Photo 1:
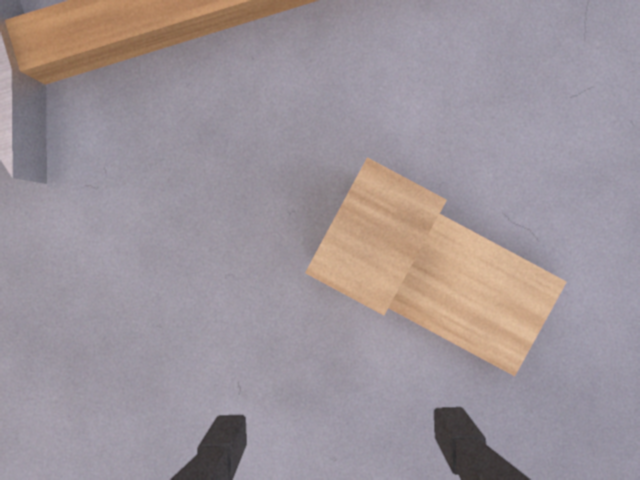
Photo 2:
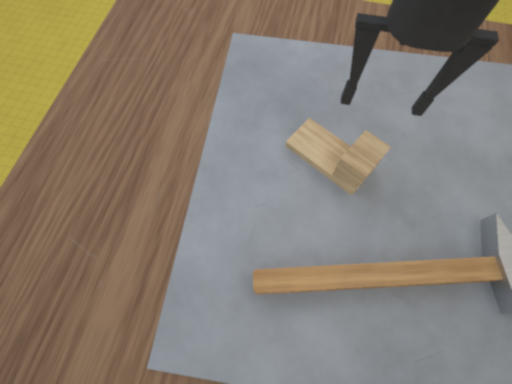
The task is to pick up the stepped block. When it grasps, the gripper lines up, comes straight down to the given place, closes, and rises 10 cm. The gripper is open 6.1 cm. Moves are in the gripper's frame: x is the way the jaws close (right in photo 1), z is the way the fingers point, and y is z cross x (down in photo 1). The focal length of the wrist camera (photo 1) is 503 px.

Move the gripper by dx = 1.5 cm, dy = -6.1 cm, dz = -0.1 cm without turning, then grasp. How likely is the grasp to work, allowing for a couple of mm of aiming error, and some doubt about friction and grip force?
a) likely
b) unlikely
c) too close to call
a

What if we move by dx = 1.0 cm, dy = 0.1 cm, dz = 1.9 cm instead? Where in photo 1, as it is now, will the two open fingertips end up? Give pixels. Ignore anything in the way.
[282, 413] and [450, 407]

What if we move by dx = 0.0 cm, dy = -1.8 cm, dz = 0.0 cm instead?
[244, 376] and [431, 369]

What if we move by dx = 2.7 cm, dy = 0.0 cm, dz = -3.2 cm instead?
[329, 474] and [564, 467]

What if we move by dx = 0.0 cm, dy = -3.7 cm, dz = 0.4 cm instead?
[244, 314] and [426, 307]

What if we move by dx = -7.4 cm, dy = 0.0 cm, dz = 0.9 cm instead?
[40, 427] and [214, 421]
